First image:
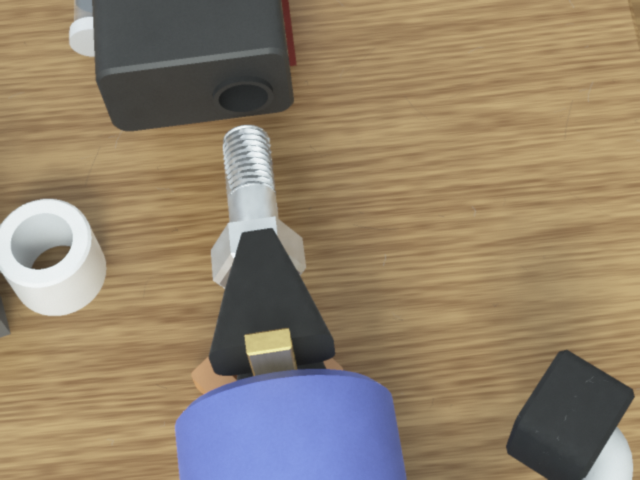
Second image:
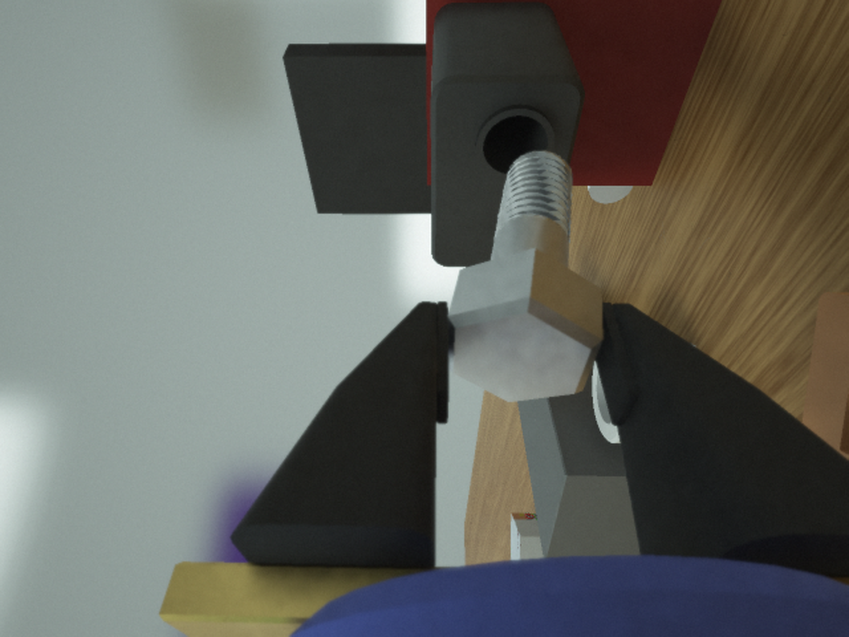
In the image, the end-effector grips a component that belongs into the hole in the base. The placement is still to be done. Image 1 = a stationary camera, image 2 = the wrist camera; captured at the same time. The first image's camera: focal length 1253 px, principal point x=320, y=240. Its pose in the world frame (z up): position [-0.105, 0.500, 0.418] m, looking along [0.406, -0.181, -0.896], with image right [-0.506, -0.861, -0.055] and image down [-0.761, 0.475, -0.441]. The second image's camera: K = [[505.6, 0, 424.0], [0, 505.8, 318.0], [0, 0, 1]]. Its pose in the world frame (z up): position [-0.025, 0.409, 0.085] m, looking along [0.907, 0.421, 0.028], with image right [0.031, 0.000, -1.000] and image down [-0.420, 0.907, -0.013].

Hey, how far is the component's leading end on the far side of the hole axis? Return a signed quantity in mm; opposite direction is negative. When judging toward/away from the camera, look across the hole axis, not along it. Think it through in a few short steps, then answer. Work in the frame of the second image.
The second image: tip at x=539, y=178, hole at x=515, y=146
The first image: tip at x=245, y=139, hole at x=243, y=98
Let g be the gap along the axis, d the offset away from the second image's camera, and s the offset to the right in the second image
s ≈ 4.2 mm
In the second image it looks 8.6 mm out along the axis: 0.51 g + 0.86 d - 0.03 s = 8.6
In the first image it looks 13.7 mm out along the axis: 0.84 g + 0.19 d + 0.51 s = 13.7
Solving: g = 13.2 mm, d = 2.3 mm
Answer: 2.3
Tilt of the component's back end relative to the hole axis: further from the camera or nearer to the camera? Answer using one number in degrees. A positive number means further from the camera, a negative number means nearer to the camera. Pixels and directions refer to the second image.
-4
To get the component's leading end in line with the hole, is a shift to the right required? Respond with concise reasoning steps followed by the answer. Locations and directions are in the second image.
Tip at x=539, y=178, hole at x=515, y=146
Gap along the axis ≈ 13.2 mm
Pushed straight in, it lands at x=532, y=149
Its miss has a component of 16.8 px to the right
Scale that way ≈ 3.97 px/mm
Offset = 16.8 / 3.97 = 4.2 mm
Answer: No
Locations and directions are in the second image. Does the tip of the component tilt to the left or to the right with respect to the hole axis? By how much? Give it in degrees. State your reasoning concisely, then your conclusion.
Tip at x=539, y=178
50 mm back along its center line: x=520, y=331
If it were straight, that would be at x=573, y=337
The difference has a component of 50.2 px to the left
At about 5.73 px/mm, that's 50.2 / 5.73 = 8.8 mm
Its back end leans asin(8.8 / 50) = 10° that way, so its tip points to the right
Answer: Right, 10°
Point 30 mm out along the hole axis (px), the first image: x=251, y=176
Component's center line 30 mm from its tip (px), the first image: x=253, y=209
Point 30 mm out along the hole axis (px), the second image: x=527, y=217
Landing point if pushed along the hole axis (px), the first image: x=242, y=106
